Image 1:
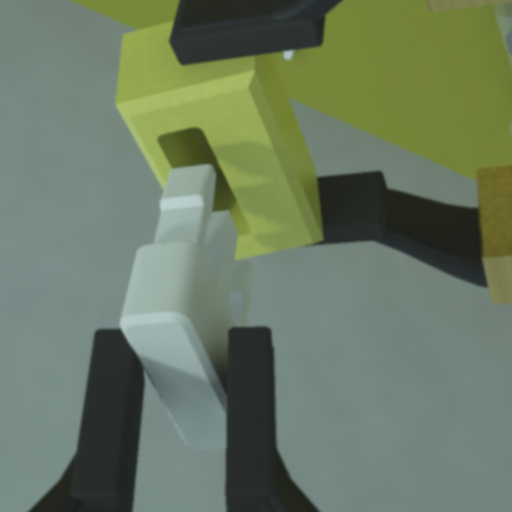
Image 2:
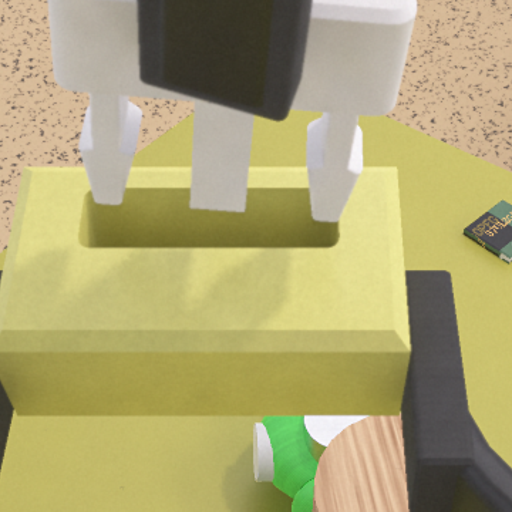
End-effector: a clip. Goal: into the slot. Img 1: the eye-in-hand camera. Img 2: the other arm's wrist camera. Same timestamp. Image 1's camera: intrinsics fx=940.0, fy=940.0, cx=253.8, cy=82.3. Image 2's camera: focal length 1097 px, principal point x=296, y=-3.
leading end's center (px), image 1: x=213, y=222
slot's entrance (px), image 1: x=206, y=187
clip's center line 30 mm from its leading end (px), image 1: x=189, y=369
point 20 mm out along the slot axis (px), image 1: x=206, y=276
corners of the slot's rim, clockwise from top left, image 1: x=154, y=136, x=200, y=125, x=252, y=233, x=211, y=242
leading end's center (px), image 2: x=219, y=186
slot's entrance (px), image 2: x=209, y=217
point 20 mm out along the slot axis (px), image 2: x=199, y=122
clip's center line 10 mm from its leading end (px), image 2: x=223, y=129
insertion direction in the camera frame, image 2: [0.00, 0.67, 0.74]
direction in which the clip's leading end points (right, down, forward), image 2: [-0.09, 0.74, 0.66]
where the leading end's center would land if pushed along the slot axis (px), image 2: x=224, y=231
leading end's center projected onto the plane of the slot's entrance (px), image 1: x=213, y=179
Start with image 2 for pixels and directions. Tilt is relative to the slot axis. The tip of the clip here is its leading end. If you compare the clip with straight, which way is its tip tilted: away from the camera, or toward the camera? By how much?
Toward the camera, 5 degrees
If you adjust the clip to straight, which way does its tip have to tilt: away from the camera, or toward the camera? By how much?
Away from the camera, 5 degrees
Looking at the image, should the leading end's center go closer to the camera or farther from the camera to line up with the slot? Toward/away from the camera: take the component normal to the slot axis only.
farther
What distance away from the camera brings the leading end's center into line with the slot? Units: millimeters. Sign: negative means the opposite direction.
2.2
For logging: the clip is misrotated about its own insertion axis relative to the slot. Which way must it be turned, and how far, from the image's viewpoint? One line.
counterclockwise 2 degrees
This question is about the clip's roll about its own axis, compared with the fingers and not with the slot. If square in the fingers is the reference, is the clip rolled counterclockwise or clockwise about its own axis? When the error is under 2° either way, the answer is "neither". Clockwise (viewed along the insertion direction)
counterclockwise
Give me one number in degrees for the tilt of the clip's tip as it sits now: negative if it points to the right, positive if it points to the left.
+6°
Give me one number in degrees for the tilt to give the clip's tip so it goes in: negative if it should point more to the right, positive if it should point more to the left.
-6°
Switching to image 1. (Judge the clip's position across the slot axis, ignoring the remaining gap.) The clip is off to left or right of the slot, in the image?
Right
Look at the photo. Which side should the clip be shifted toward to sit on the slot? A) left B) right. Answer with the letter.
A
